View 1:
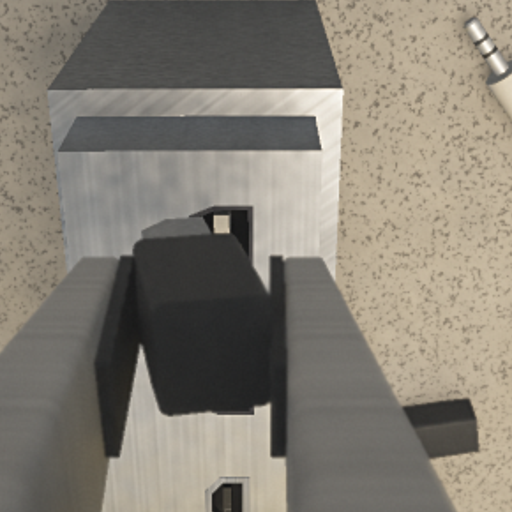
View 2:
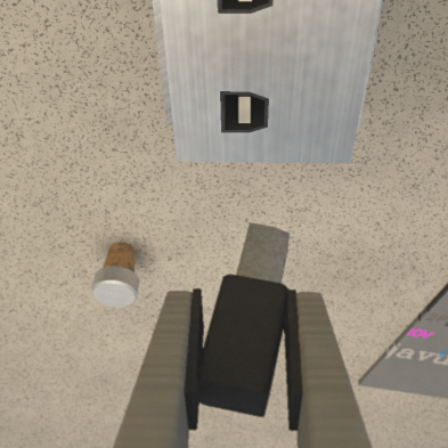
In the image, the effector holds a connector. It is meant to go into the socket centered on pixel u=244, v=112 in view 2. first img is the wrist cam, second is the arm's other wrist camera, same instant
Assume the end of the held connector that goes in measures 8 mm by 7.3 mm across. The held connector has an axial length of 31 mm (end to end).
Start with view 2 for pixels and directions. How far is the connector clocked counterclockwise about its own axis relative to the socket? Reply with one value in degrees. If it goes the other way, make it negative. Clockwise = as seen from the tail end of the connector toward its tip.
0
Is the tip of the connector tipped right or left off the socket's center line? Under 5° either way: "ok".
Right
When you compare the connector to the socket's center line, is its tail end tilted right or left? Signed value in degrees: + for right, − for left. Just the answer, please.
-12
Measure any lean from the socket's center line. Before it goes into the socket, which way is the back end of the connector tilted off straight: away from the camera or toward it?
The back end is tilted 6° away from the camera.
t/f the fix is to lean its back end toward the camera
true
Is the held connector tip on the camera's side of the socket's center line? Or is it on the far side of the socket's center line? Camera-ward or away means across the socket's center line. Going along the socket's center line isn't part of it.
Far side
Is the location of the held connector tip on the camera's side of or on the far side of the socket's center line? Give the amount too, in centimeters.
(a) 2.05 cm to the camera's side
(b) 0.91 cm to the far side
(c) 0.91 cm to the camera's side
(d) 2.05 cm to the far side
b
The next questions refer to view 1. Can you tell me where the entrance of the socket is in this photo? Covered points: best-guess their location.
[221, 237]
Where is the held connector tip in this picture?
[172, 250]
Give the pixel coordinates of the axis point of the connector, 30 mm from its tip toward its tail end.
[213, 352]
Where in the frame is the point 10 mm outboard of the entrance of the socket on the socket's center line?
[219, 267]
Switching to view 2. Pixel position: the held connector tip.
[269, 237]
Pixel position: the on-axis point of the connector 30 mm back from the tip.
[232, 393]
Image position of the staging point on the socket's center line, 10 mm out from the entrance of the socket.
[243, 147]
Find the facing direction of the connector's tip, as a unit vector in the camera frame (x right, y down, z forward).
[0.21, -0.81, 0.55]
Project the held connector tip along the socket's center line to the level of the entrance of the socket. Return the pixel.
[268, 148]
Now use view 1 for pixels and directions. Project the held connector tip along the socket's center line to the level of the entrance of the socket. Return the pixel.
[185, 179]
